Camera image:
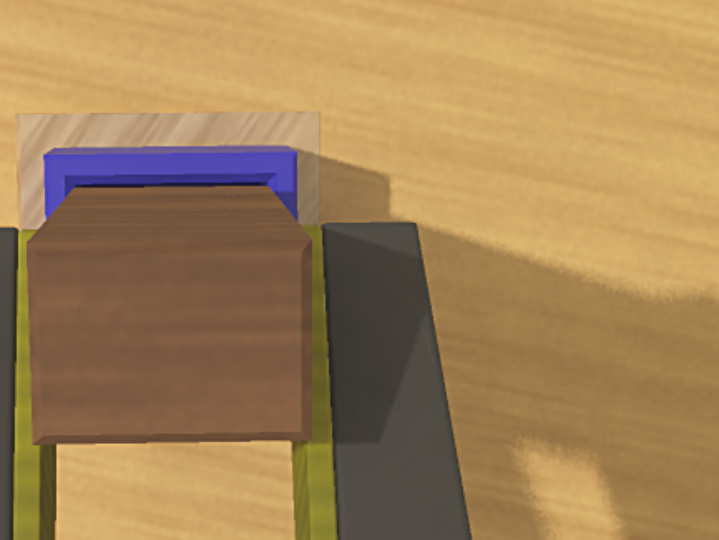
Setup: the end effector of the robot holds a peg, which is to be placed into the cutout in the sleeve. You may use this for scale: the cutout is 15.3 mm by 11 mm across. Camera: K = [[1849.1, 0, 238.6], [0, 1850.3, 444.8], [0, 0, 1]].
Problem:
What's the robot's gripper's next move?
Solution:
It's lined up and straight, so push it straight in.
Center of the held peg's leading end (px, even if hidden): [172, 256]
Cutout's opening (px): [172, 254]
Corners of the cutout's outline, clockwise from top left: [73, 184], [268, 182], [269, 322], [77, 324]
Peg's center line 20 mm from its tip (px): [172, 285]
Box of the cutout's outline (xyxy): [73, 182, 269, 324]
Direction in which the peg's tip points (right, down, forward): [-0.03, -0.20, 0.98]
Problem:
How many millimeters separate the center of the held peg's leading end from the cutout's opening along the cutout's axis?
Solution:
Can't tell exactly from nearly end-on: probably 0 to 9 mm. A look from the side would help.
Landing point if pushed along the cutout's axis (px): [172, 253]
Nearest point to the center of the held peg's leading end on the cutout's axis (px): [172, 256]
